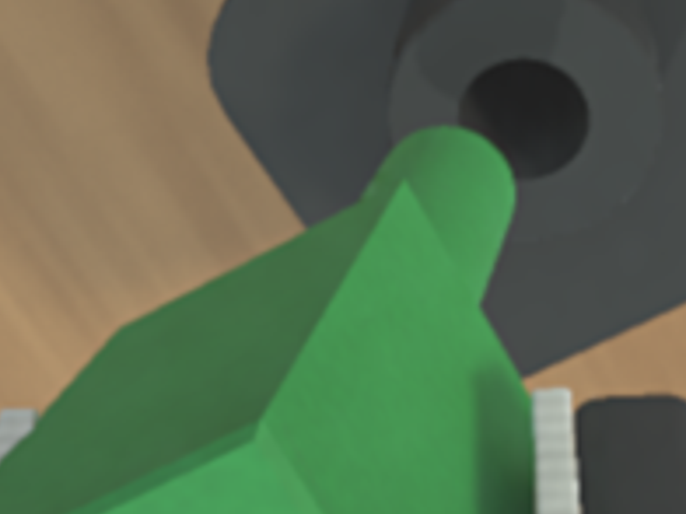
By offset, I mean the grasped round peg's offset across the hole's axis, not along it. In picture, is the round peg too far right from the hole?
No
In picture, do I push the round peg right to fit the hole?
Yes
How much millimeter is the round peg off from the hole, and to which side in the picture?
6 mm to the left
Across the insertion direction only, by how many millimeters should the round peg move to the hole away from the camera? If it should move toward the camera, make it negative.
-3 mm
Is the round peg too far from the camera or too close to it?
Too far from the camera, by 3 mm.
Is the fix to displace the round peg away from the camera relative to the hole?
No
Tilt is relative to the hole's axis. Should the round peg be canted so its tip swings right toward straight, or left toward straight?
Left
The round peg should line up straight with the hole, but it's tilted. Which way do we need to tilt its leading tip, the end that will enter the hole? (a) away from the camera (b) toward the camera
b
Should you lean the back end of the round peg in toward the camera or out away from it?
away
